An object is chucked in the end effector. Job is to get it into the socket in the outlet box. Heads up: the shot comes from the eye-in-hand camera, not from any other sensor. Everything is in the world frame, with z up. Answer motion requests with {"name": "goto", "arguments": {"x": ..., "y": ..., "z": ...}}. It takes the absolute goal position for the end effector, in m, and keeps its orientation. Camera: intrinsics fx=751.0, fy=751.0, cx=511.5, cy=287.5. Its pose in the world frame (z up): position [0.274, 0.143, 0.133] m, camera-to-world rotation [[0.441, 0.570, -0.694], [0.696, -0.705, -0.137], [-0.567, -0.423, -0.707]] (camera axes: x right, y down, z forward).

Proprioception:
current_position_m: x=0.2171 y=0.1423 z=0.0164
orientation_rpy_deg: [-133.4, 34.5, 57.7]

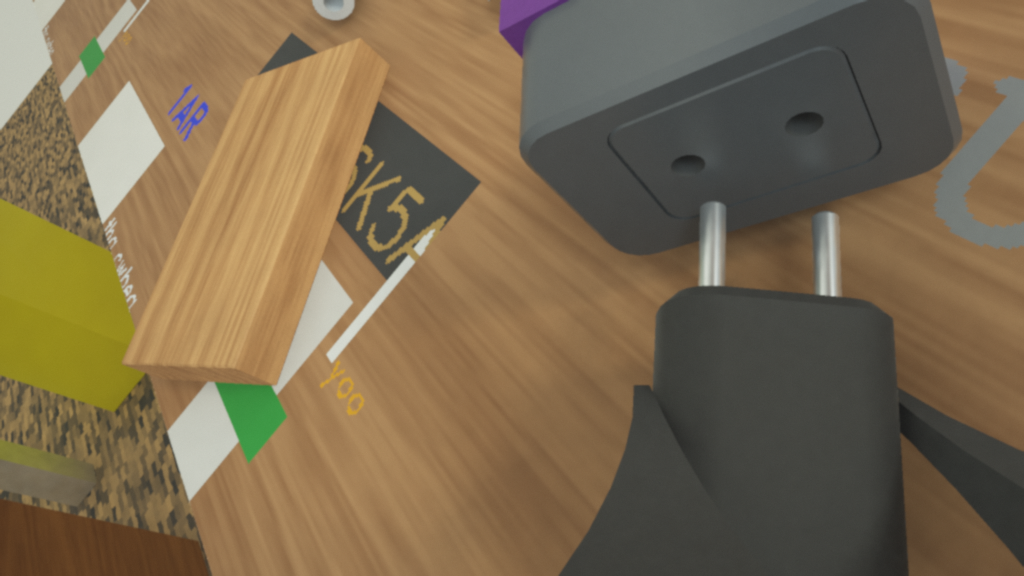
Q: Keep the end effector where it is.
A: {"name": "goto", "arguments": {"x": 0.2171, "y": 0.1423, "z": 0.0164}}
